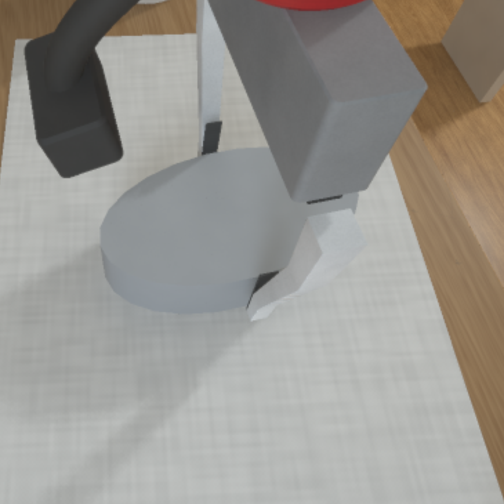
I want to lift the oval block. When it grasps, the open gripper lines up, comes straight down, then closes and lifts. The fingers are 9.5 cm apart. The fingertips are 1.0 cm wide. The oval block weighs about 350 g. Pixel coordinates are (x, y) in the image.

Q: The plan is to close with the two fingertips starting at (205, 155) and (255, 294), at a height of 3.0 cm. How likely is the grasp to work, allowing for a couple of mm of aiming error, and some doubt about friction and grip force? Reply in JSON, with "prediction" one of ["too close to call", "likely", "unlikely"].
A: {"prediction": "likely"}
